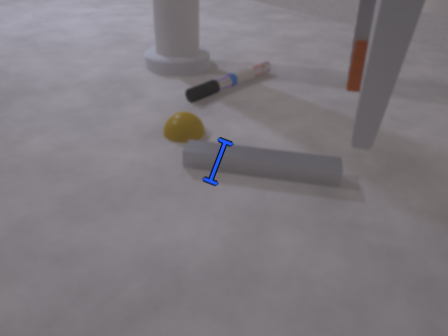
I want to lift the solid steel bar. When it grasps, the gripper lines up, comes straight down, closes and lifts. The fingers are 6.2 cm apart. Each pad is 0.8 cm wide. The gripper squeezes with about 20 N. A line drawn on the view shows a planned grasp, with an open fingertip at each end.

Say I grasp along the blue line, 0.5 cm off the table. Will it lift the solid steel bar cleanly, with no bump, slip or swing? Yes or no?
Yes
